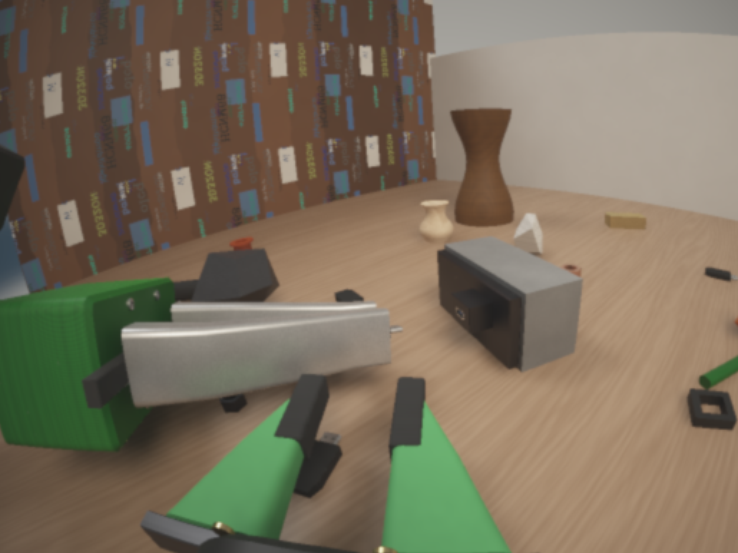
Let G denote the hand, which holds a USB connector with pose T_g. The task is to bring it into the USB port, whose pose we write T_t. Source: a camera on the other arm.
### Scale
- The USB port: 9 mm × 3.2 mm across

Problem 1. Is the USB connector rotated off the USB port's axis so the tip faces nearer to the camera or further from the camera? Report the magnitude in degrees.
Further, 5°
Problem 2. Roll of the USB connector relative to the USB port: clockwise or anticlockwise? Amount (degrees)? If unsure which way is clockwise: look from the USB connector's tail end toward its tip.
Hard to tell from this view: somewhere between 3° anticlockwise and 42° anticlockwise. I'd look again from closer, or from another side.
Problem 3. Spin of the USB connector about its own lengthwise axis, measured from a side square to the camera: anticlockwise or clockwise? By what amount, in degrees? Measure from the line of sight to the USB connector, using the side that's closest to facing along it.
Hard to tell from this view: probably between 43° clockwise and 5° clockwise. I'd look again from closer, or from another side.
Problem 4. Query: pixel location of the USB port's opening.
(460, 313)
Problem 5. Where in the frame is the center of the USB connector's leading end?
(400, 328)
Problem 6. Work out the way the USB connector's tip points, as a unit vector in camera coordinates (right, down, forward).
[0.90, -0.11, 0.41]
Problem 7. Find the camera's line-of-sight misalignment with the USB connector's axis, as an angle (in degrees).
72°
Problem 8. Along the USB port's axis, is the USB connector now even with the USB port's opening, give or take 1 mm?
No
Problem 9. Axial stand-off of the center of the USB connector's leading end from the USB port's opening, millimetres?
31.7 mm
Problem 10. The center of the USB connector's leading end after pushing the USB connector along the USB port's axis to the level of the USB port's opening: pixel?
(459, 313)
